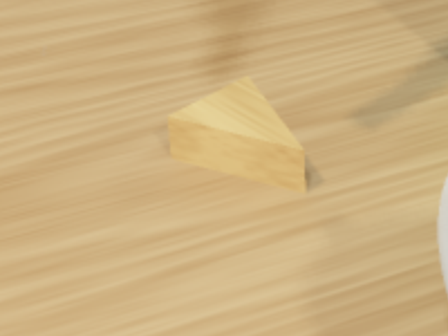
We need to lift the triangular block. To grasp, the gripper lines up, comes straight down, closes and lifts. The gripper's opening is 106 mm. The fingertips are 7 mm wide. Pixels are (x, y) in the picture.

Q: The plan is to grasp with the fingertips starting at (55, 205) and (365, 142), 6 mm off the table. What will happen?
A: It's held firmly, and lifts cleanly.
